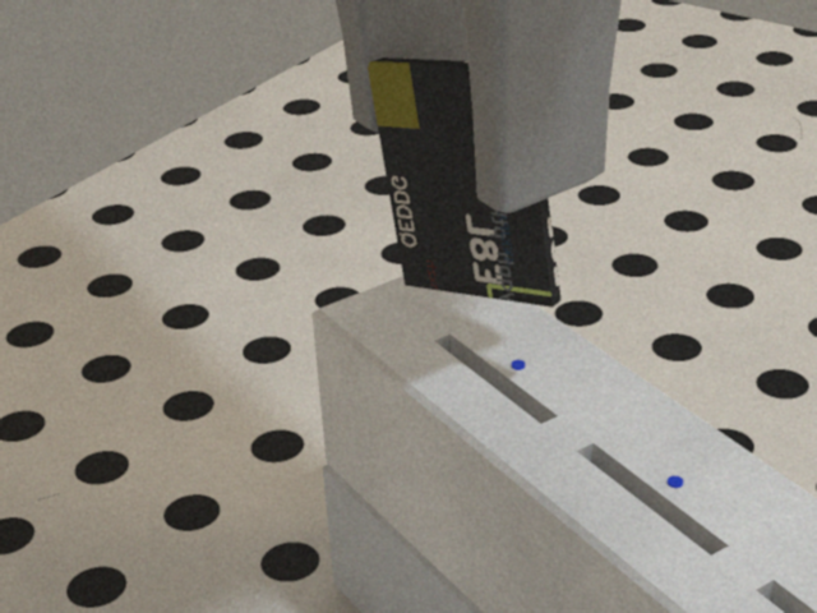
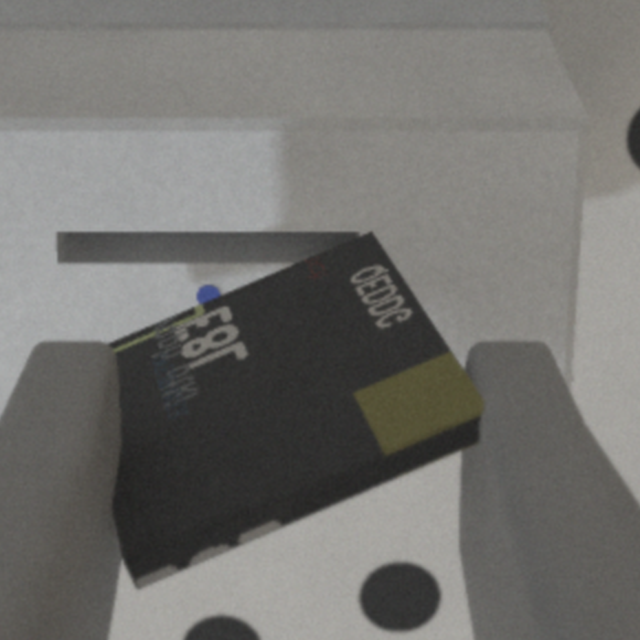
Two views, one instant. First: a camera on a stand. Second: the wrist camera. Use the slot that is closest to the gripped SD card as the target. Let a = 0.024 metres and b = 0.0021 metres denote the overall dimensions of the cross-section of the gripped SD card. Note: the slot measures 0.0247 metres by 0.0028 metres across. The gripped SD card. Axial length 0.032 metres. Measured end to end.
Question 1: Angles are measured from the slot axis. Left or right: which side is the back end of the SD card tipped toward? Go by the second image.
Right
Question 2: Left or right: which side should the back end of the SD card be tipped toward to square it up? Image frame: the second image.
Left
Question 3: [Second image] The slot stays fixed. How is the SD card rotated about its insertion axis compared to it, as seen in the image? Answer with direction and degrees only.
counterclockwise 21 degrees
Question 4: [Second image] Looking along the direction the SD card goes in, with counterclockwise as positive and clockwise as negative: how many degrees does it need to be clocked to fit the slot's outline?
-21°
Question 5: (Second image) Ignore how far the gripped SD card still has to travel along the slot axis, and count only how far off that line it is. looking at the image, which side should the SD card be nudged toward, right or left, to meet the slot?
left
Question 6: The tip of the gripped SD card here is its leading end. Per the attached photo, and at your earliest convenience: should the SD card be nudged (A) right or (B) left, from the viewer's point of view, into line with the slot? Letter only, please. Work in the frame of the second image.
B
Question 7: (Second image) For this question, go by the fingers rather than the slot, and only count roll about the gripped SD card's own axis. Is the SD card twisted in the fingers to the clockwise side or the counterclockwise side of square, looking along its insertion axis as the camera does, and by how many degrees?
the counterclockwise side, 21 degrees
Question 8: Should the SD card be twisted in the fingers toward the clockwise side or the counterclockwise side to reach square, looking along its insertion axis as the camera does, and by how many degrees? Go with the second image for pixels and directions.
the clockwise side, 21 degrees
